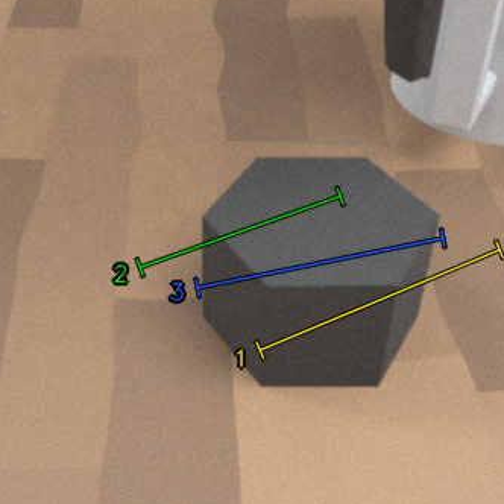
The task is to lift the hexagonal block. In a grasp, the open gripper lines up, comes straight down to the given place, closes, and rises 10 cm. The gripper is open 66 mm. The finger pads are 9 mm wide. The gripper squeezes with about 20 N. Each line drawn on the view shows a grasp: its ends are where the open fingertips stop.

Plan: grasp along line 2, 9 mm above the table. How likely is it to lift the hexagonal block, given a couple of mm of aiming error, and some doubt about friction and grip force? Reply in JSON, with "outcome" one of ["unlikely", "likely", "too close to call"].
{"outcome": "unlikely"}
